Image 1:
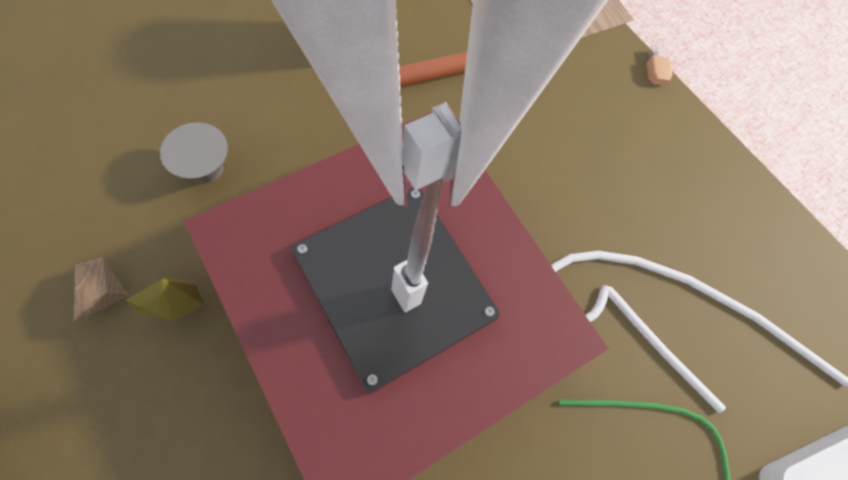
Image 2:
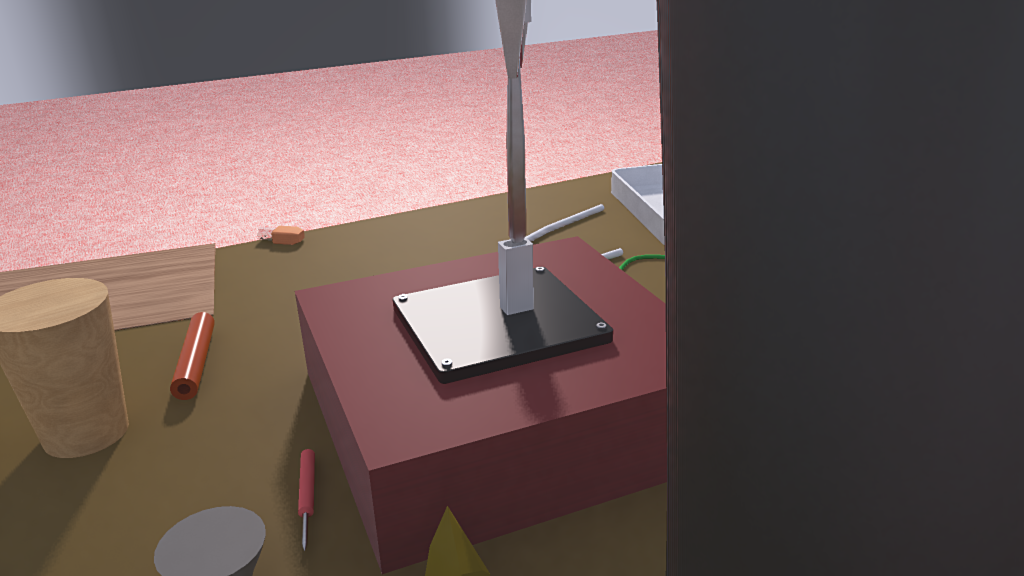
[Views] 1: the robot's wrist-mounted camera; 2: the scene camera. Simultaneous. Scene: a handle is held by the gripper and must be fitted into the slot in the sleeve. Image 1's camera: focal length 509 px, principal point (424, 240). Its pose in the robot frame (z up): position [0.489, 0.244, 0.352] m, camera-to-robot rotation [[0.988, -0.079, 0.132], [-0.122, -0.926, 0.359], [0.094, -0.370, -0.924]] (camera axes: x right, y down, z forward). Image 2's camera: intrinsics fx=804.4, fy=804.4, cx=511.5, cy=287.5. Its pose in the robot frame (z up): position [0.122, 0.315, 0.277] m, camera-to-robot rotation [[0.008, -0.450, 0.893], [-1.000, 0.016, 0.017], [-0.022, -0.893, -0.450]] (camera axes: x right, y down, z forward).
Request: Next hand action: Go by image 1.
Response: It's lined up and straight, so guide it straight in.

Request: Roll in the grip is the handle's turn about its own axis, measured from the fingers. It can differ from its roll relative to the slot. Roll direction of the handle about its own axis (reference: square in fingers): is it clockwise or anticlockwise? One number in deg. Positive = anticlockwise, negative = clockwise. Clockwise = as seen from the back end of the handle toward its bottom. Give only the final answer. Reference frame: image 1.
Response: 31
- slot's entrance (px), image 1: (410, 275)
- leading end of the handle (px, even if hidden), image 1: (412, 277)
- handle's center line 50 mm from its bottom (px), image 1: (421, 241)
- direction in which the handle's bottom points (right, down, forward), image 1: [-0.09, 0.37, 0.92]
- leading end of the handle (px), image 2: (517, 241)
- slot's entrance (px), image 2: (515, 243)
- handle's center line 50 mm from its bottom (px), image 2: (515, 150)
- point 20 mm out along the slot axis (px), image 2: (514, 207)
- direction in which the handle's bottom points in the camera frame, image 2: [0.02, 0.89, 0.45]
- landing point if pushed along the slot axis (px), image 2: (517, 242)
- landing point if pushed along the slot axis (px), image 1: (412, 278)

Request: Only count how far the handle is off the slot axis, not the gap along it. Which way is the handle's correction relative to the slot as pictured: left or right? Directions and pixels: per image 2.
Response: Left

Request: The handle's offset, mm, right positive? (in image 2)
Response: 1.4 mm
